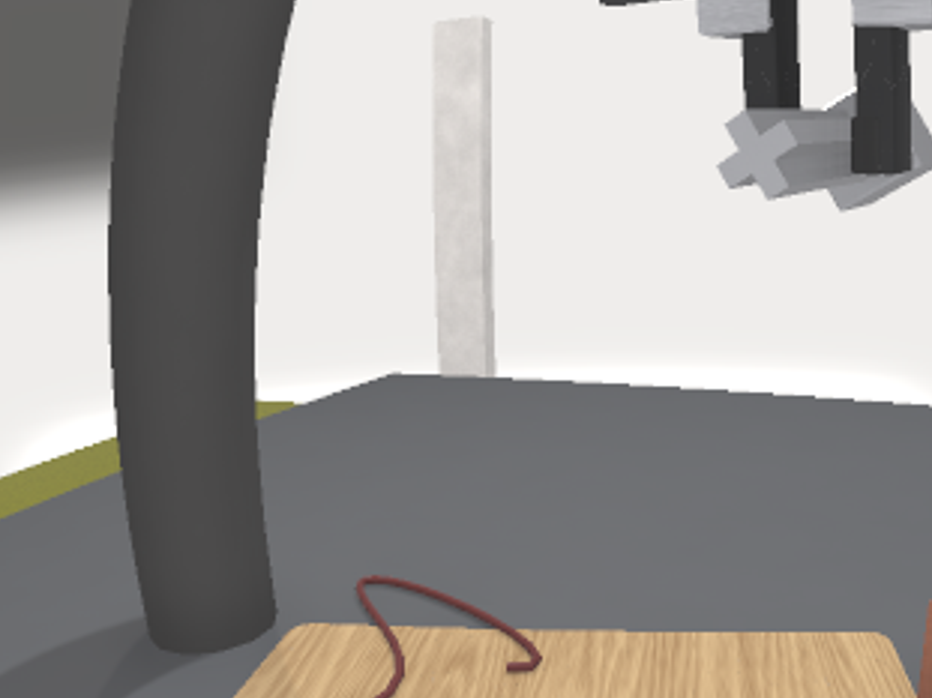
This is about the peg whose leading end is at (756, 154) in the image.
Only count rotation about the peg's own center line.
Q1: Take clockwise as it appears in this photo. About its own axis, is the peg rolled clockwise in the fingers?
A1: No
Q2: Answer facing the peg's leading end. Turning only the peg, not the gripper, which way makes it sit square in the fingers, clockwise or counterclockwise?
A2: Clockwise
